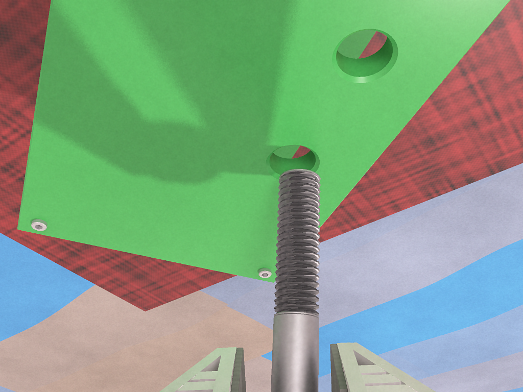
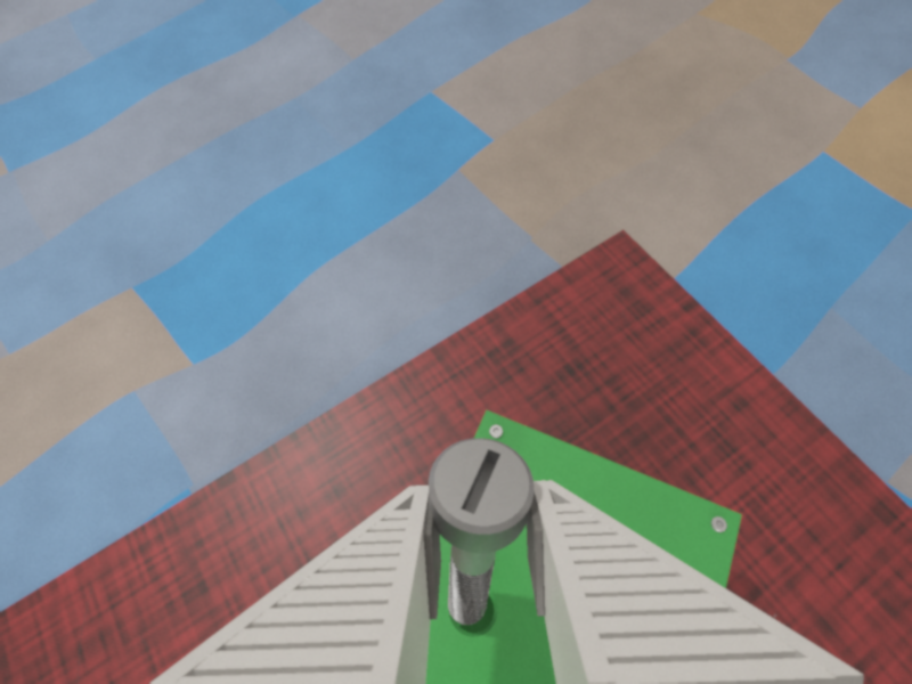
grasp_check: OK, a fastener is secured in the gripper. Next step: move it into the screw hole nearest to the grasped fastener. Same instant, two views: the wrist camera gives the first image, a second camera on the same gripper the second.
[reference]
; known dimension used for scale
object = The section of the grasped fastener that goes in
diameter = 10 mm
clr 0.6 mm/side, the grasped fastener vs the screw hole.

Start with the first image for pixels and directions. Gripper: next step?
Swing the fastener's rear end 5° right and 16° to the near side, pivoting on its tip. Shift the fastener 1.4 mm left and 0.9 mm to the near side. Then guide it straight in.
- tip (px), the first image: [299, 177]
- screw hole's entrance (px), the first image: [292, 163]
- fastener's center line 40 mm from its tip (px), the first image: [295, 349]
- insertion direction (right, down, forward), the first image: [-0.01, -0.77, 0.64]
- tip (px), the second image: [467, 605]
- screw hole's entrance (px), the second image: [473, 609]
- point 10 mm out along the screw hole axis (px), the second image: [472, 607]
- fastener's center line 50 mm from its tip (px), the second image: [477, 518]
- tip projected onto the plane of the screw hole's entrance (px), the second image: [467, 605]
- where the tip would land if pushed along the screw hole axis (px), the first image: [298, 165]
